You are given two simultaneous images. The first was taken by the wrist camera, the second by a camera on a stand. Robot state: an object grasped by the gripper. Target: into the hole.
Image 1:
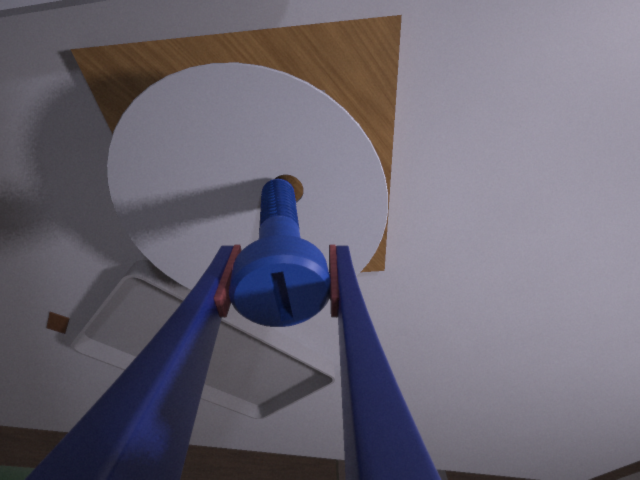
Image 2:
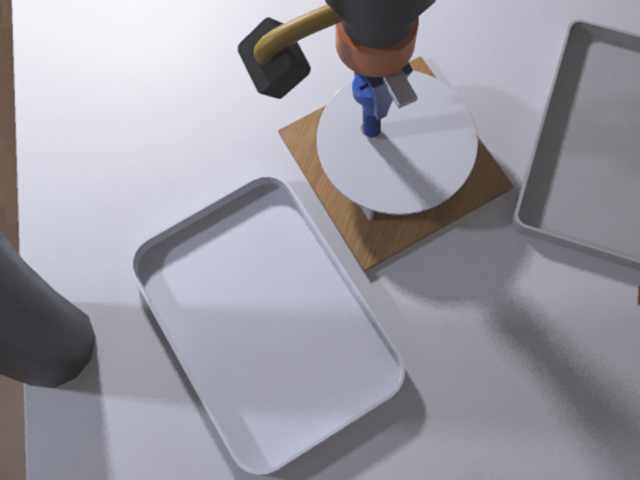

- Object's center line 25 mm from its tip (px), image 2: [371, 114]
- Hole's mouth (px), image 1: [286, 190]
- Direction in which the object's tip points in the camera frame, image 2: [0.09, 0.43, 0.90]
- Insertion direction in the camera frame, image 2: [0.03, 0.32, 0.95]
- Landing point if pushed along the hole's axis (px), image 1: [278, 190]

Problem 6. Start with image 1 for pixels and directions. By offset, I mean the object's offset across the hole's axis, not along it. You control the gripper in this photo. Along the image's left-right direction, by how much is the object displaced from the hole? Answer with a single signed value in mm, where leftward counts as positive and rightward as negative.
+3.8 mm

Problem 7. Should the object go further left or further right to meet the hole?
right
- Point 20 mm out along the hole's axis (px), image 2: [371, 117]
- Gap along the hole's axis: 3.3 mm
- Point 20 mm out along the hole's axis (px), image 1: [282, 211]
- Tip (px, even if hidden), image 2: [372, 130]
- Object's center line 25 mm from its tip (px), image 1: [279, 221]
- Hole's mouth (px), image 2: [370, 128]
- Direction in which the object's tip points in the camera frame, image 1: [-0.13, -0.59, 0.80]
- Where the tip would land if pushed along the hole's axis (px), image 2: [371, 132]
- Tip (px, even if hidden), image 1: [277, 193]
